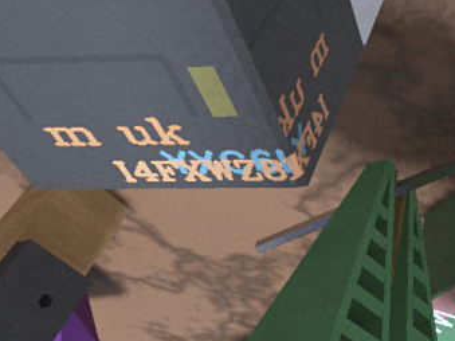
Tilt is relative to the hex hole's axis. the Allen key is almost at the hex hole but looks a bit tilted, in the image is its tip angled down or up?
its tip is angled down.
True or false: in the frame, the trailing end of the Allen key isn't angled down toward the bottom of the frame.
True
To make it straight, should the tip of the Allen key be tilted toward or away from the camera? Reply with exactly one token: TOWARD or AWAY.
TOWARD
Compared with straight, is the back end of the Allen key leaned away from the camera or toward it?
Toward the camera
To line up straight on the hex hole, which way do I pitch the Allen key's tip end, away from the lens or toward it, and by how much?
Toward the lens, 7°
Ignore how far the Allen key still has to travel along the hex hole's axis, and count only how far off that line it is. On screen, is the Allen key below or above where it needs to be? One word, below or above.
above
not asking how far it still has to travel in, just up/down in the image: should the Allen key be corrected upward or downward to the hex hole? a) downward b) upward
a
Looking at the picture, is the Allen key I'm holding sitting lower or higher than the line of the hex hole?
higher
